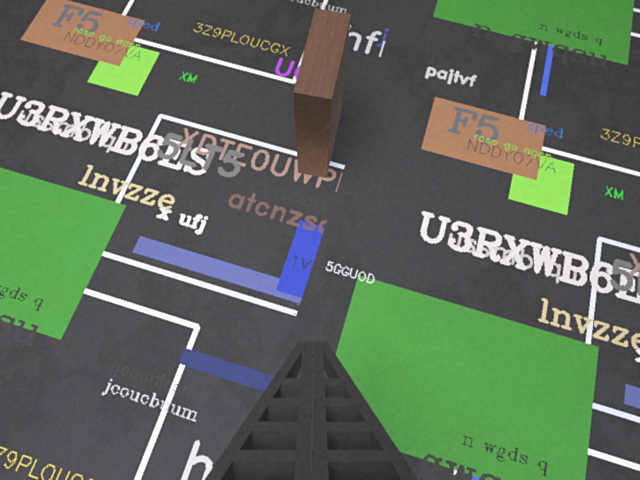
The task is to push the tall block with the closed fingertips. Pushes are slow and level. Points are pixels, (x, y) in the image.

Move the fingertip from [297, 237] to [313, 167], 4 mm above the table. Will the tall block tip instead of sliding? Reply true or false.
false

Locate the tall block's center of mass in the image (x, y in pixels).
[321, 102]
